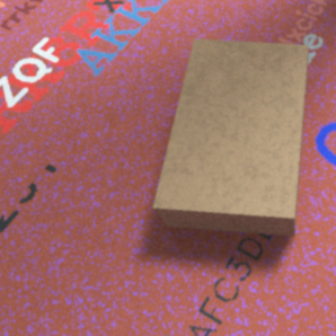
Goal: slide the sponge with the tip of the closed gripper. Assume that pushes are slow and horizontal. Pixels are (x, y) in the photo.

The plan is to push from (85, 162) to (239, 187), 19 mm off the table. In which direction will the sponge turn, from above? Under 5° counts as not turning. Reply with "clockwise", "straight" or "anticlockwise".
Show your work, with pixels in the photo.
In the photo, it goes mostly right.
The center of mass is at (241, 131). Projected to the push's height, it's at (240, 125).
The push's line passes below the center of mass.
Pushing right, below the center of mass, turns it counterclockwise.
Answer: anticlockwise
